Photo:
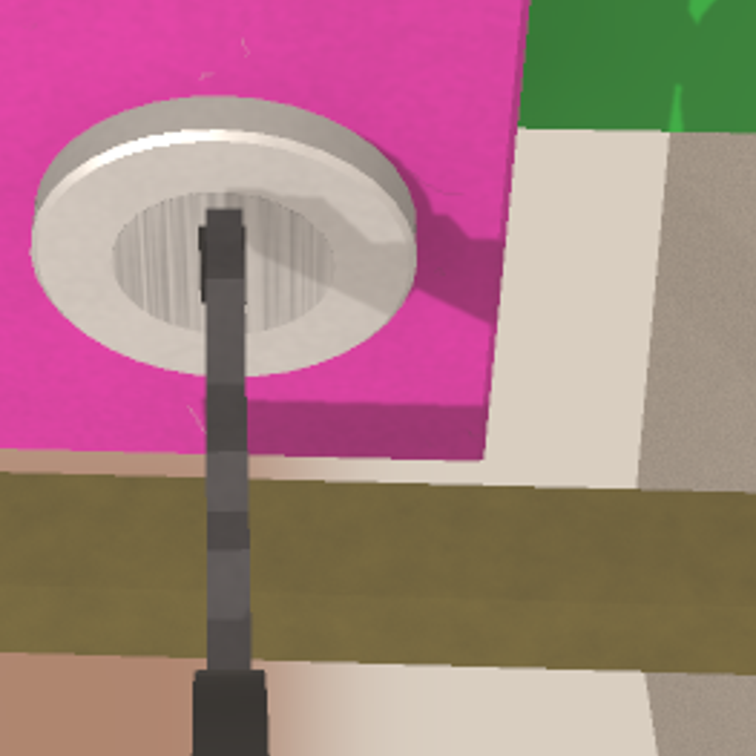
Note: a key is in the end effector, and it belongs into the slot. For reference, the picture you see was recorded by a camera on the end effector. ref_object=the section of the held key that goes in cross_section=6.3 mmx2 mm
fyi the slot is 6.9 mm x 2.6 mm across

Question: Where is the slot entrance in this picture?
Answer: (222, 265)
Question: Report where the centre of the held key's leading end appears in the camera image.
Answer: (224, 218)
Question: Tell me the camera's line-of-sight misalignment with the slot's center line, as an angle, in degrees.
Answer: 52°
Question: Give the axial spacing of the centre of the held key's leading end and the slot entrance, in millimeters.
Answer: 1.8 mm
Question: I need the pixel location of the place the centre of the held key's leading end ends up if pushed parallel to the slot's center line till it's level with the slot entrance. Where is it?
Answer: (225, 191)
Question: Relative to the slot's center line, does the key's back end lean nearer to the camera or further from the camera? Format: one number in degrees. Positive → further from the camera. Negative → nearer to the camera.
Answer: 4
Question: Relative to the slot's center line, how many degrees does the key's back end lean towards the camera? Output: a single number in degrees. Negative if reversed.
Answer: -4
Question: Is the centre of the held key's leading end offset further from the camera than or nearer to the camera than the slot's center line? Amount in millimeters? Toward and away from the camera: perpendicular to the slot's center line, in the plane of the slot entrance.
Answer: nearer, 6.2 mm
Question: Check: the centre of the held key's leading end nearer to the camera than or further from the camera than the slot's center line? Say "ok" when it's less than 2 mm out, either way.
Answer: nearer
